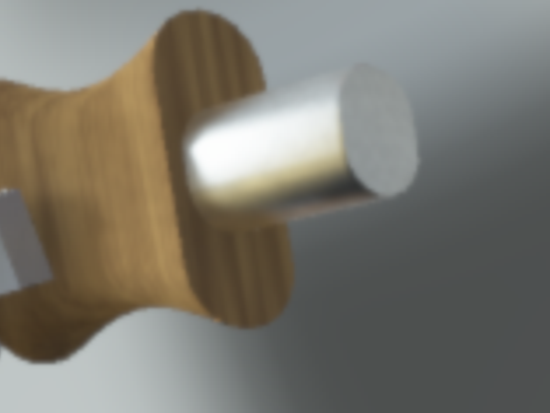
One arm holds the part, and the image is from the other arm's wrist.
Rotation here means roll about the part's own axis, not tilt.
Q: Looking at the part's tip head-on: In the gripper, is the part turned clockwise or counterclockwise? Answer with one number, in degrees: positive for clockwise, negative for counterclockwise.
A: 13.7
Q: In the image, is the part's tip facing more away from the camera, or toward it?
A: toward
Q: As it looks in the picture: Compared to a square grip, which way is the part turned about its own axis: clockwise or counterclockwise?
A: clockwise
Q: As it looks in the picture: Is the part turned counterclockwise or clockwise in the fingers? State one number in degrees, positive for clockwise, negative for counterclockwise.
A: 13.7
